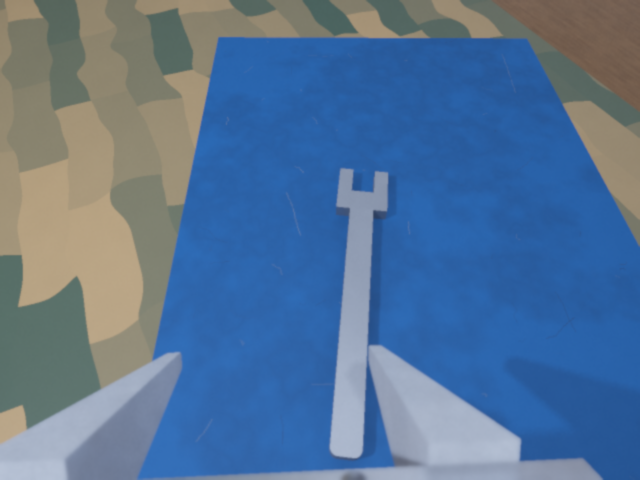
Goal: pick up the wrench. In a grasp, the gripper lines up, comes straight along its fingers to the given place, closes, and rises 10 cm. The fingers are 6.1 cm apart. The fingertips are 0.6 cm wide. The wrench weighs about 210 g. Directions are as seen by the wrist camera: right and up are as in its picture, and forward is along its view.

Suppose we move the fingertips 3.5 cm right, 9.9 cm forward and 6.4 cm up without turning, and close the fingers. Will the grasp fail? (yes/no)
yes

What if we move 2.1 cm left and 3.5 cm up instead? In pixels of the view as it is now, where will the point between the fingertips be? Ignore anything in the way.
(210, 248)

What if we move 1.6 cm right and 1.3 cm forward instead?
(324, 346)
